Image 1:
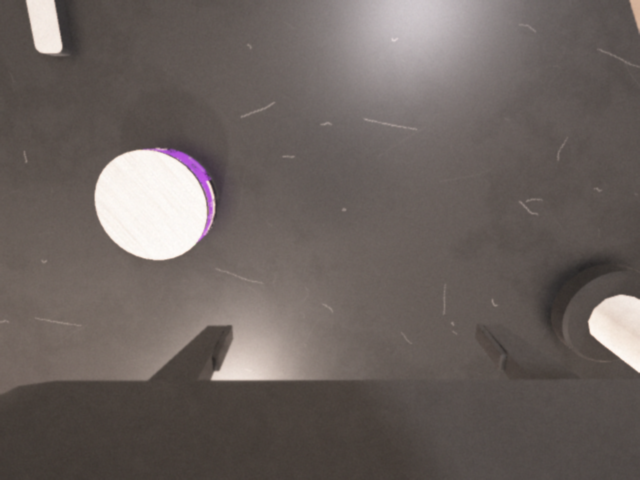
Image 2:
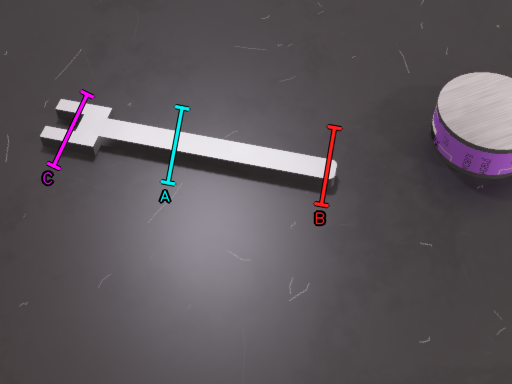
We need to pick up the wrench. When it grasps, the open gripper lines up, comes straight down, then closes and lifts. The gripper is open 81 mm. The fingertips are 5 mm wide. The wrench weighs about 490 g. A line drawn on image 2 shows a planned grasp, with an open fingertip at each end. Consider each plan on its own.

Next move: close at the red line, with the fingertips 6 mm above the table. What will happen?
It swings in the fingers, since they grip too far from its center of mass.

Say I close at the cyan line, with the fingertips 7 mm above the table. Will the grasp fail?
No.
